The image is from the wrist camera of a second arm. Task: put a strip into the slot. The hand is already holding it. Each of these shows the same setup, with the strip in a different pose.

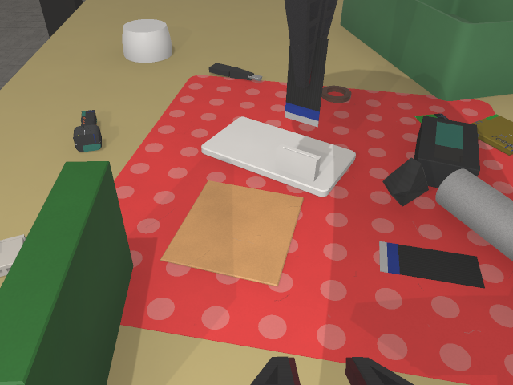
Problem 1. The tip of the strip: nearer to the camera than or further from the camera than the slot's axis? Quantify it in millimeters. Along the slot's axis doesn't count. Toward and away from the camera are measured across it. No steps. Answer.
0.0 mm
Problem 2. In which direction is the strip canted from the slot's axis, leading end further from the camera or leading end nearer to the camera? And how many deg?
0.0°
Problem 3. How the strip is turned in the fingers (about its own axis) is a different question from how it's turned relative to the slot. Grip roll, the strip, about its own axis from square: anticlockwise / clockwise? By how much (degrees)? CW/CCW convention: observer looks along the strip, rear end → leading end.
0.0°
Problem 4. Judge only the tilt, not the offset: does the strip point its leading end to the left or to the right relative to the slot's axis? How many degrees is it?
0.0°
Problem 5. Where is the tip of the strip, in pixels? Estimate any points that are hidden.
(301, 121)

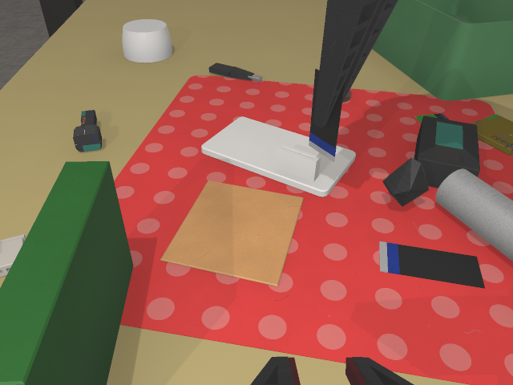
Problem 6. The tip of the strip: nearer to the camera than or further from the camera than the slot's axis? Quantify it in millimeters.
nearer, 4.7 mm
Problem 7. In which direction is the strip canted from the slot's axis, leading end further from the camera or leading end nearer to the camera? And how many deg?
further, 3.1°
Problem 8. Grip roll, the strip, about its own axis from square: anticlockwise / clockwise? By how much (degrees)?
clockwise, 19.0°
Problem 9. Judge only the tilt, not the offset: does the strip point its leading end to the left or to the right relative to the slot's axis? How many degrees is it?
right, 1.2°
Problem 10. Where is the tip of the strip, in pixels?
(321, 153)

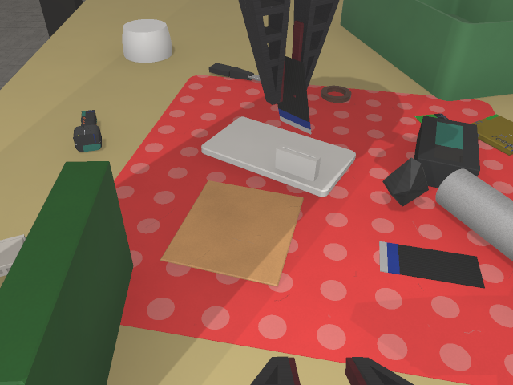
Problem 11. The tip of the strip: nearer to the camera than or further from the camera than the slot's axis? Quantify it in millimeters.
nearer, 7.2 mm
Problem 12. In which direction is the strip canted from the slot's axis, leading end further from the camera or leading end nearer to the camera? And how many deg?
further, 18.8°
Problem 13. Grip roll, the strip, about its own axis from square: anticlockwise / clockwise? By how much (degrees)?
anticlockwise, 16.5°
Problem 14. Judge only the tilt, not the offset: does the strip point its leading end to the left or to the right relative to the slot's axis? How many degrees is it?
right, 8.7°
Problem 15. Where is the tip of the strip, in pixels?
(295, 126)

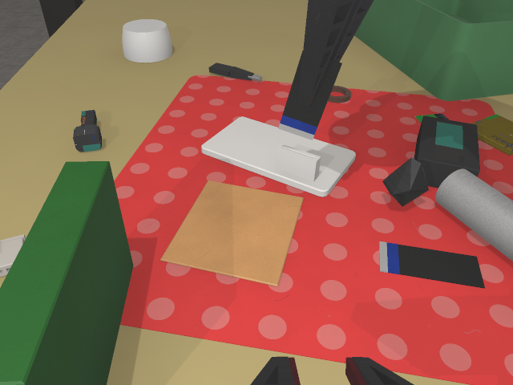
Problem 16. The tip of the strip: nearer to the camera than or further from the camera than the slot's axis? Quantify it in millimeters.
nearer, 2.1 mm
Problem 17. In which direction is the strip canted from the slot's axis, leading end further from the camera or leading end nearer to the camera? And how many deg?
further, 4.0°
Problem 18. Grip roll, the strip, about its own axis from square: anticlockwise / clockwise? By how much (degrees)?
anticlockwise, 21.2°
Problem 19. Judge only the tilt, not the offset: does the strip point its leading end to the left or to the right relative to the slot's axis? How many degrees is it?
left, 12.1°
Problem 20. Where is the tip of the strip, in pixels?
(295, 134)

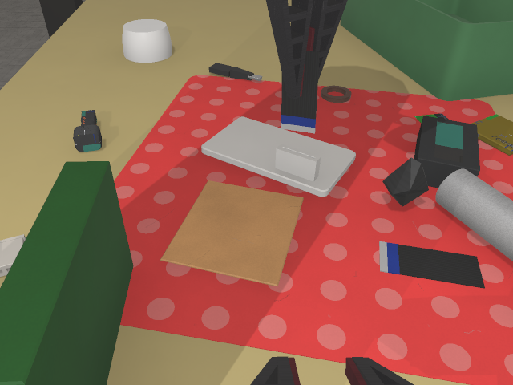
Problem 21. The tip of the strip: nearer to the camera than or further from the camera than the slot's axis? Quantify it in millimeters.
further, 10.2 mm
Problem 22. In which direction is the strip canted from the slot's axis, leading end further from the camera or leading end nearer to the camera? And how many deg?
nearer, 1.3°
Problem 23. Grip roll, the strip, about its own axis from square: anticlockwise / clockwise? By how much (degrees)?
anticlockwise, 31.6°
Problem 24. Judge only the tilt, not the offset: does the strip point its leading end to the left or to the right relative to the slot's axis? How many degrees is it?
right, 2.9°
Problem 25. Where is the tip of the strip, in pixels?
(298, 130)

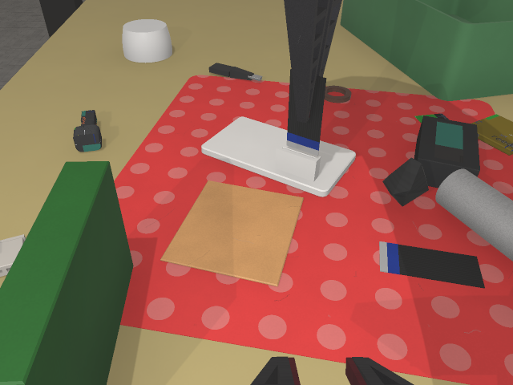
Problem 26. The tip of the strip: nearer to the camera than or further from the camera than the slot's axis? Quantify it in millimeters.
nearer, 0.7 mm
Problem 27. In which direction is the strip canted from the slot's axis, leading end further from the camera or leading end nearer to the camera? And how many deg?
further, 2.5°
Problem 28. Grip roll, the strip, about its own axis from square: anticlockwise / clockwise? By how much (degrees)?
clockwise, 8.1°
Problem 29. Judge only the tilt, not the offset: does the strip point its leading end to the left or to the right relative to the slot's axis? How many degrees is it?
right, 1.1°
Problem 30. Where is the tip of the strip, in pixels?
(302, 150)

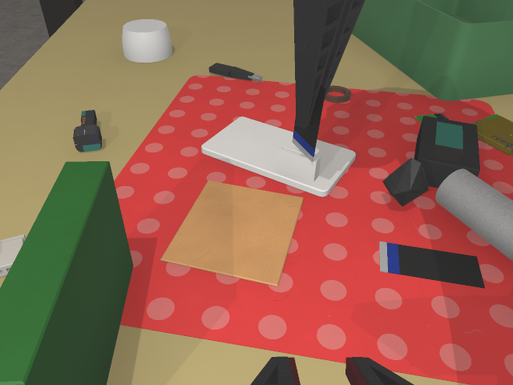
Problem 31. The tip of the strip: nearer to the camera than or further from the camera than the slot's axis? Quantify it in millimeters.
nearer, 1.0 mm
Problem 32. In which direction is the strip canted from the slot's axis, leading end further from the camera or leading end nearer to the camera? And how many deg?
further, 7.3°
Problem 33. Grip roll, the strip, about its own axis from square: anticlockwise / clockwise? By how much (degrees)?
clockwise, 27.6°
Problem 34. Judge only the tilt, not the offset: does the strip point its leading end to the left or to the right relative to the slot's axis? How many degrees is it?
left, 2.3°
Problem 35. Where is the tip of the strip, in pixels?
(302, 151)

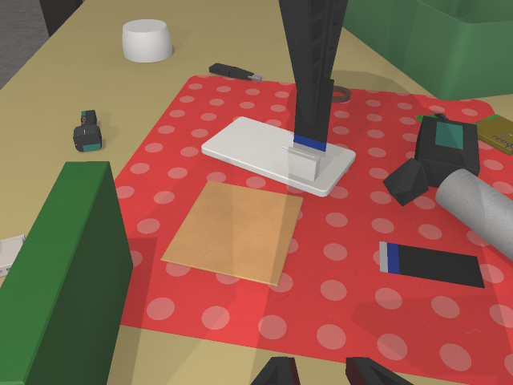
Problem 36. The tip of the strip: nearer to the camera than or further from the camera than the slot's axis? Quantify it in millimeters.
further, 1.5 mm
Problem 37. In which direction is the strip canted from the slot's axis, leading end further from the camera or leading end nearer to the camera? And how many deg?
further, 1.5°
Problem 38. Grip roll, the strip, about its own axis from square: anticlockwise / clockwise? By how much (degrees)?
0.0°
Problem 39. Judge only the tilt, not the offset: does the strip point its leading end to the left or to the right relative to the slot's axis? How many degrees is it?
right, 0.8°
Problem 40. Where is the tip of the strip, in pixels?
(308, 151)
